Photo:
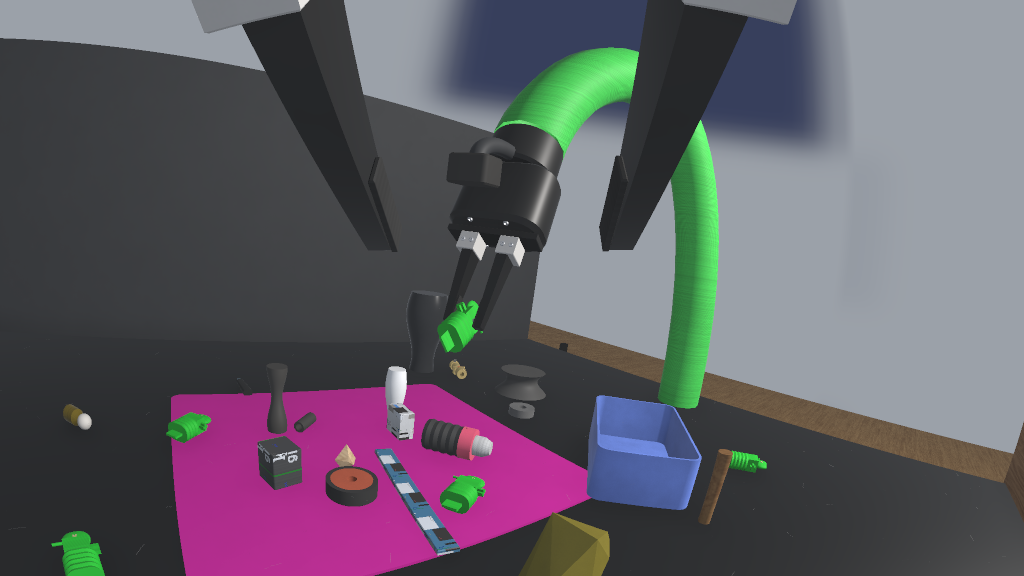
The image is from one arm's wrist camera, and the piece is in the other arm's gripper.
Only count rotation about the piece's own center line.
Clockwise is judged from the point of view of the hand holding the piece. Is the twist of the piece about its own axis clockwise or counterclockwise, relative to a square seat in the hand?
clockwise
